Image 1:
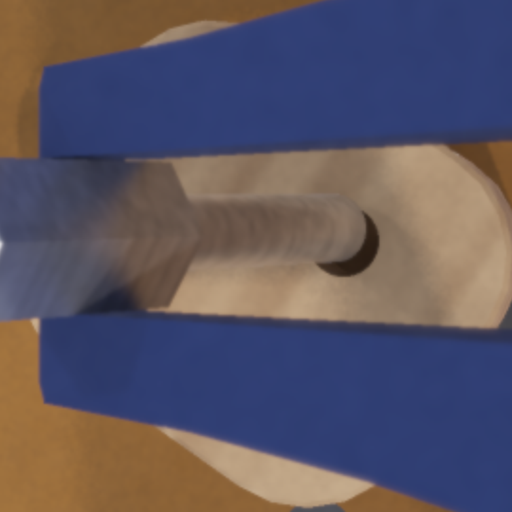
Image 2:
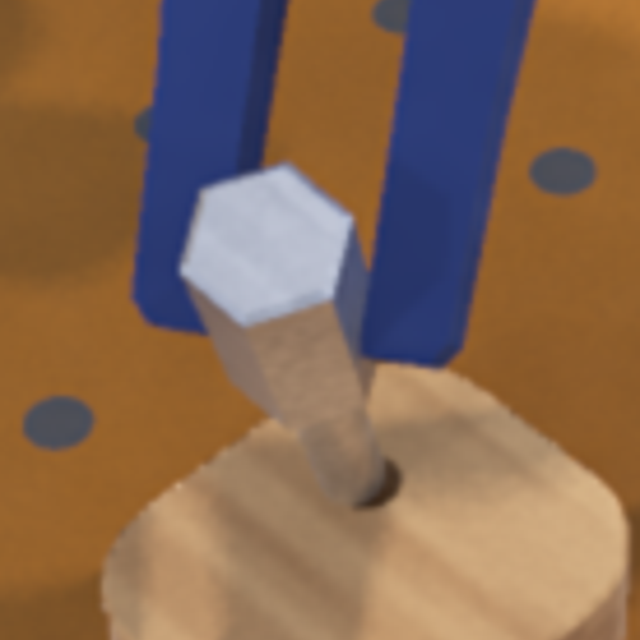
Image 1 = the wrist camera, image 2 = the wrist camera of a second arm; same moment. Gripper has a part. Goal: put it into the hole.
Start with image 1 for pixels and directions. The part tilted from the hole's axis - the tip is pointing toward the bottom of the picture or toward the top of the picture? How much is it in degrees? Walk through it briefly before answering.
Tip at [336, 228]
30 mm back along its center line: [60, 235]
If it were straight, that would be at [251, 224]
The difference has a component of 10.4 px toward the bottom of the picture
At about 18.4 px/mm, that's 10.4 / 18.4 = 0.6 mm
Its tail end leans asin(0.6 / 30) = 1° that way, so its tip points toward the top of the picture
Answer: up, 1°

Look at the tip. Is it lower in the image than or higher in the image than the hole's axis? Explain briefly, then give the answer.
Tip at [336, 228], hole at [343, 241]
Gap along the axis ≈ 1.0 mm
Pushed straight in, it lands at [338, 228]
Its miss has a component of 12.8 px toward the top of the picture
Scale that way ≈ 14.43 px/mm
Offset = 12.8 / 14.43 = 0.9 mm
Answer: higher

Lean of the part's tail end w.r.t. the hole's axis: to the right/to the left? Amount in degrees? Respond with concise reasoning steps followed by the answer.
Tip at [336, 228]
30 mm back along its center line: [60, 235]
If it were straight, that would be at [251, 224]
The difference has a component of 200.2 px to the left
At about 17.83 px/mm, that's 200.2 / 17.83 = 11.2 mm
Its tail end leans asin(11.2 / 30) = 22° that way, so its tip points to the right
Answer: left, 22°
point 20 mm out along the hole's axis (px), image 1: [293, 241]
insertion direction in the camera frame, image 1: [0.26, 0.00, 0.97]
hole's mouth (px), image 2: [365, 481]
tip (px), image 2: [351, 473]
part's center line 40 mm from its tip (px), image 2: [267, 248]
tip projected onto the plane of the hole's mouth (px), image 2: [352, 482]
